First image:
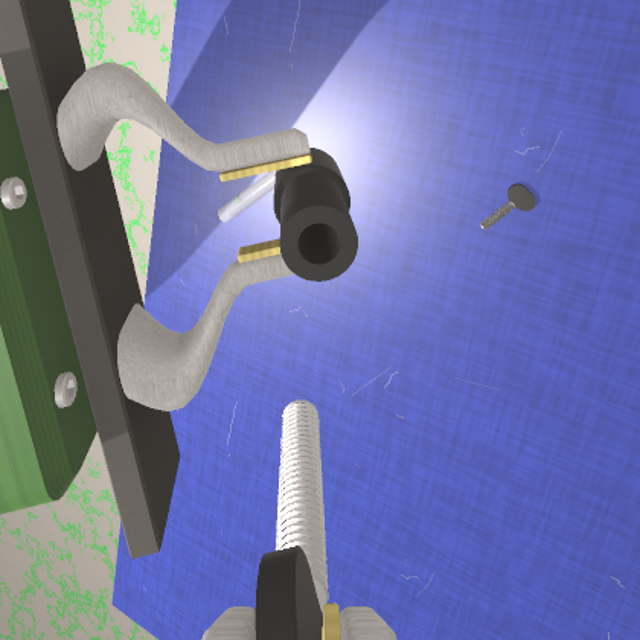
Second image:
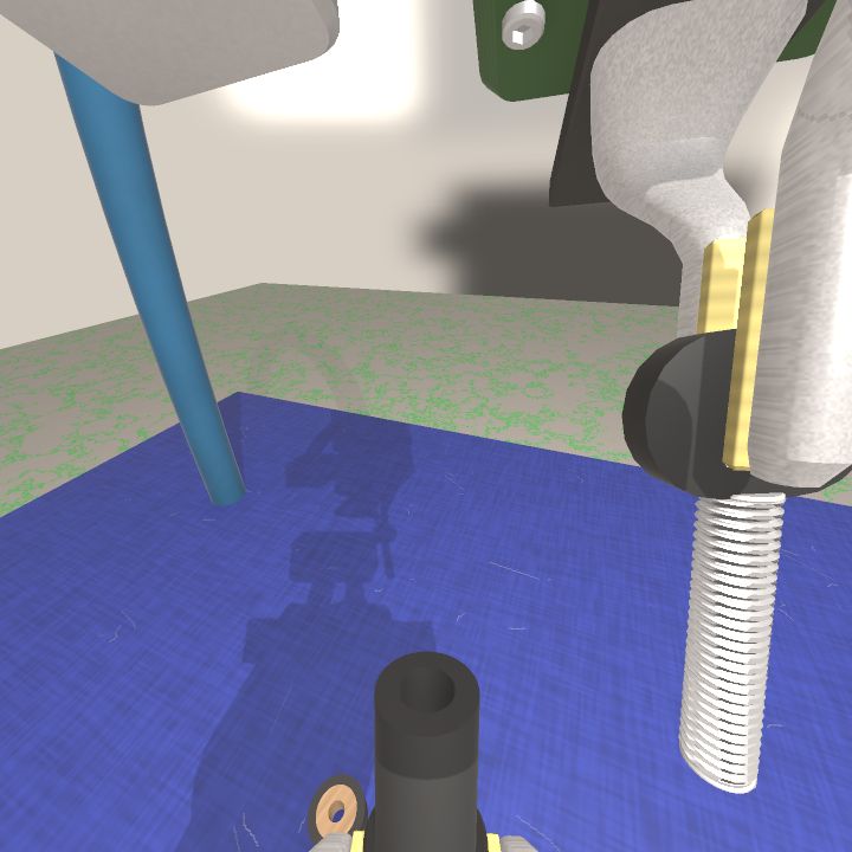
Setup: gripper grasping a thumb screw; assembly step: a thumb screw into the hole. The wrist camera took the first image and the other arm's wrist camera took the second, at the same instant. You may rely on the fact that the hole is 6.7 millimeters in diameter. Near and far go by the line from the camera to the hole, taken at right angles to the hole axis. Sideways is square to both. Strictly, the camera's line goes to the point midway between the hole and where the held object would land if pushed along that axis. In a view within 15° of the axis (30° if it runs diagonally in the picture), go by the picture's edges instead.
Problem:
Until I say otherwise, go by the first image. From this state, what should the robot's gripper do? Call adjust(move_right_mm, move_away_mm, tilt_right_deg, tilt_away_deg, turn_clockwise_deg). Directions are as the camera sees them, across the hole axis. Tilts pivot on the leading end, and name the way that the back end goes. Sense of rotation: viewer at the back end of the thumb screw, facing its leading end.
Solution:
adjust(5.3, -28.2, 2, 2, 0)
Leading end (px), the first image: [300, 416]
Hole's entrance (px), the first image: [319, 243]
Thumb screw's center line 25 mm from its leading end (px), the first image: [300, 580]
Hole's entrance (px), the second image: [427, 688]
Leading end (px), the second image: [715, 761]
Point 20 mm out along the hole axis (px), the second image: [428, 524]
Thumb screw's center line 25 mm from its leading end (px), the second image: [737, 508]
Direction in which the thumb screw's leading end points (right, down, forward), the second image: [0.03, 0.99, 0.14]
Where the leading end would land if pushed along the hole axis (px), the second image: [715, 764]
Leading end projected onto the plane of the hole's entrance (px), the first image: [300, 414]
